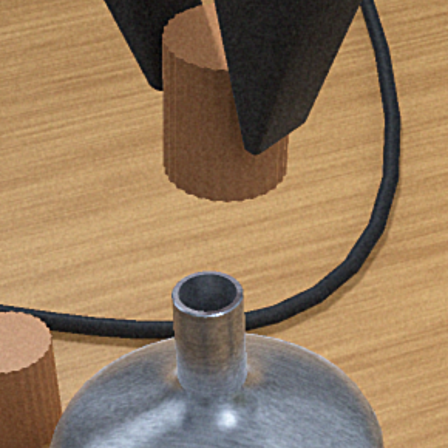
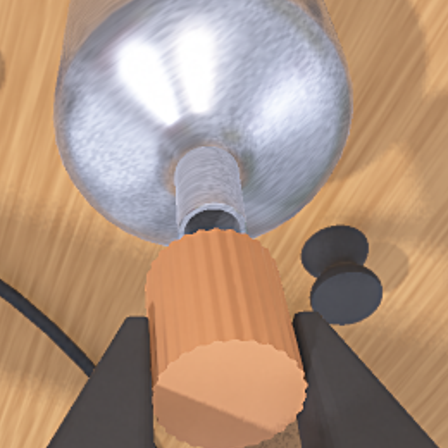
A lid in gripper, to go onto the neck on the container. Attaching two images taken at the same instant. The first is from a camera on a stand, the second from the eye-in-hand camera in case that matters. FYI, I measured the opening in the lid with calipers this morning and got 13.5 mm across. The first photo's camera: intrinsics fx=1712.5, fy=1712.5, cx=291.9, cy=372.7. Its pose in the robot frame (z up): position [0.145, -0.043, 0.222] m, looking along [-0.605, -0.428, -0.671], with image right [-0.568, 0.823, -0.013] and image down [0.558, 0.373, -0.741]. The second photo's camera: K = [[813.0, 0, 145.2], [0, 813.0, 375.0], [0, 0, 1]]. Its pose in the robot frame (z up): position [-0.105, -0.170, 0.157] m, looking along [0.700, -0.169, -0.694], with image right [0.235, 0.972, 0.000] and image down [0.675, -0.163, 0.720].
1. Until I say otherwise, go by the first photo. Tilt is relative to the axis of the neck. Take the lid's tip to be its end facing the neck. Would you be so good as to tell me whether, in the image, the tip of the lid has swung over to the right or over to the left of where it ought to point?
It has swung 3.2° over to the left.
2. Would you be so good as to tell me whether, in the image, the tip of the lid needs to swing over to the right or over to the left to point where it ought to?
It needs to swing 3.2° over to the right.
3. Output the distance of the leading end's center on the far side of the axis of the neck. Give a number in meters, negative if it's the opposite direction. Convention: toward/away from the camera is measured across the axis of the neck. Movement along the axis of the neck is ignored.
+0.0051
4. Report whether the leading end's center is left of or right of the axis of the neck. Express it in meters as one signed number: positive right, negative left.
+0.0039
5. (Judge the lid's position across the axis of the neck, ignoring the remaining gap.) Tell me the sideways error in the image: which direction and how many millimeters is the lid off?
Right, 3.9 mm
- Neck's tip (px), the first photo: [207, 292]
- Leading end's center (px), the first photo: [225, 165]
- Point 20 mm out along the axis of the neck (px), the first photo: [201, 192]
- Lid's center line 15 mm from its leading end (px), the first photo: [227, 83]
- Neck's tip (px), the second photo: [212, 233]
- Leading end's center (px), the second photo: [212, 285]
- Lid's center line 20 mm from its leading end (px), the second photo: [226, 381]
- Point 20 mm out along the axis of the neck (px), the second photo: [219, 312]
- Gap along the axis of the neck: 0.0212 m
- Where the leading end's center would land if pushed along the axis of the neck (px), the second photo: [204, 201]
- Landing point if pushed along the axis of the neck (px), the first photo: [230, 271]
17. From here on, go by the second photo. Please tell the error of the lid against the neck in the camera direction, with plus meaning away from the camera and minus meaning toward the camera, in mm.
-6.4 mm
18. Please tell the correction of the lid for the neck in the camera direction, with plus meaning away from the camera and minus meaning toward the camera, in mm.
+6.4 mm
